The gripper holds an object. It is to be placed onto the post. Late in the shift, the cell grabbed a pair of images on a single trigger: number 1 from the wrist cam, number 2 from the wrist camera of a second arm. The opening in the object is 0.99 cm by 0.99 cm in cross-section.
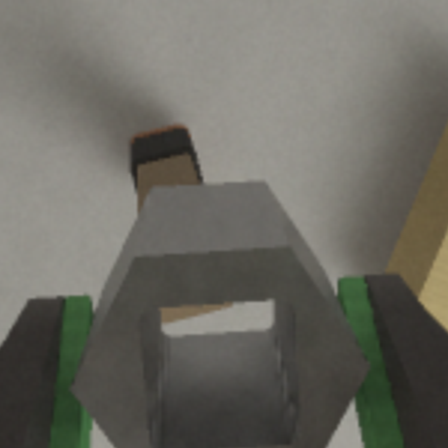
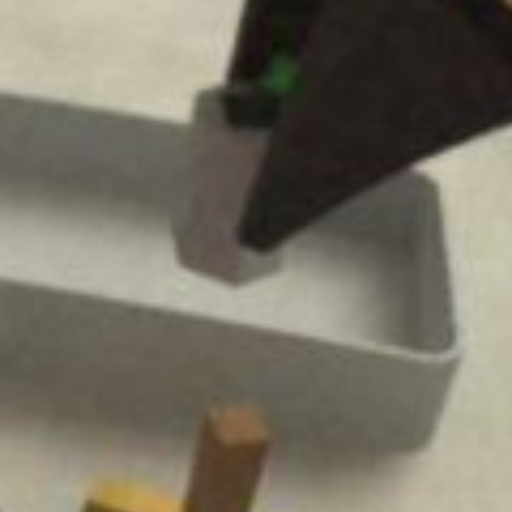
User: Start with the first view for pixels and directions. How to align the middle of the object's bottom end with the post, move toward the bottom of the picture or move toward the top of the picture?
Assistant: down
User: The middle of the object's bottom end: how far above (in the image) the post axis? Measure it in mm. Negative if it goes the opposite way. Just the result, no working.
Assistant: 8.9
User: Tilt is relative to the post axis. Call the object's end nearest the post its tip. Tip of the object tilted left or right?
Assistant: Right
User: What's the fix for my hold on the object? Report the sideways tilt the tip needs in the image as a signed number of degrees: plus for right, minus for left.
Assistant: -3.1°
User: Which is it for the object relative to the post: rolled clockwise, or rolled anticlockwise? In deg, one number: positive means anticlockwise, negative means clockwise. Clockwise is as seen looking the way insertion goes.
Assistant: -9.9
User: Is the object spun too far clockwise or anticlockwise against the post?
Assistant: clockwise
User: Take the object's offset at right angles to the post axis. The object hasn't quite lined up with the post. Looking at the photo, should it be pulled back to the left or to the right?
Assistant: It should be pulled back to the left.
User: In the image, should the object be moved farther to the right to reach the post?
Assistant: No
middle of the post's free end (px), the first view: (186, 279)
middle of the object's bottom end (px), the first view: (215, 278)
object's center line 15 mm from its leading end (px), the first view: (218, 327)
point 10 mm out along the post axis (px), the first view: (190, 301)
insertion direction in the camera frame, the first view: [-0.13, -0.26, 0.96]
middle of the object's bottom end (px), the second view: (225, 252)
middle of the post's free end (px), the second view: (238, 423)
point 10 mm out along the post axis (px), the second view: (249, 379)
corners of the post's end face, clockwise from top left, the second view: (205, 408), (254, 404), (272, 439), (222, 443)
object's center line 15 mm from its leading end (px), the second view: (241, 175)
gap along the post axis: 34.7 mm
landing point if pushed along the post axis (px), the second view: (189, 415)
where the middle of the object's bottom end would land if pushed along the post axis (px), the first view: (194, 205)
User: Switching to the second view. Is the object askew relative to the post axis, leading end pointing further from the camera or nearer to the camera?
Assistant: further
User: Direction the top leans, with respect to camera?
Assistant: Toward the camera.
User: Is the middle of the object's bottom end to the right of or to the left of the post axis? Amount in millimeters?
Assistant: left, 8.8 mm
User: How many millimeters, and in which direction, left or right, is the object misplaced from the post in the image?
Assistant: 8.8 mm, left
